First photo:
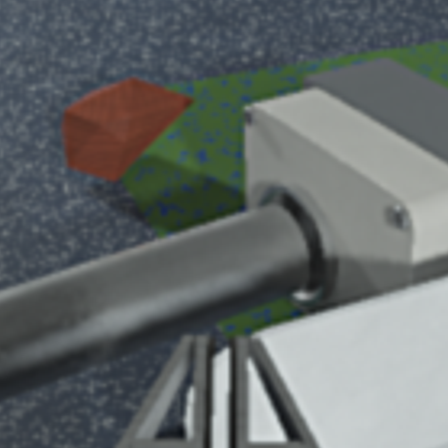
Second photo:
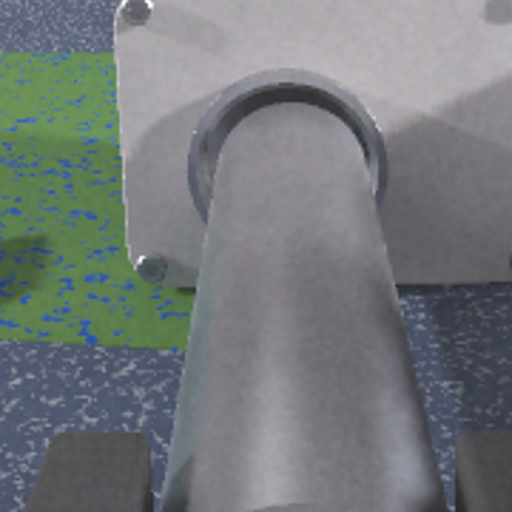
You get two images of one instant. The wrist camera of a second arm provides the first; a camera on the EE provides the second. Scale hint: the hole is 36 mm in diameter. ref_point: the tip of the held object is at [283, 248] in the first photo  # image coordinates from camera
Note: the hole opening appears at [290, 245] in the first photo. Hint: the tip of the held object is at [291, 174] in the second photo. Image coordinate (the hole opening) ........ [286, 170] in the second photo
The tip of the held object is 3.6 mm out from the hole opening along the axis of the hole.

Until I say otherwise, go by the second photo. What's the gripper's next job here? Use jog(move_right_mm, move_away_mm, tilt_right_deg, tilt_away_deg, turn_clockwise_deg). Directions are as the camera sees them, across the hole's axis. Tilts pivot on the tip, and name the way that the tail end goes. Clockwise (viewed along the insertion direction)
jog(-0.9, 0.4, 0, 0, 0)
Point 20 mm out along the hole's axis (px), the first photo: [240, 262]
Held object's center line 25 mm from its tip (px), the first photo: [219, 270]
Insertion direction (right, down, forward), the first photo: [0.86, -0.30, 0.41]
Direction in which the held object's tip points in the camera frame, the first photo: [0.86, -0.30, 0.41]
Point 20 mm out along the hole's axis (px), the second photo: [287, 203]
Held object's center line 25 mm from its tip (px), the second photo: [292, 217]
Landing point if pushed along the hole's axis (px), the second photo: [291, 169]
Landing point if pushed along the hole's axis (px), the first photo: [292, 245]
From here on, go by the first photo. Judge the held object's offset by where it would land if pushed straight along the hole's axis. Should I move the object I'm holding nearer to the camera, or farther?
I should move it farther.
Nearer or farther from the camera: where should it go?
farther
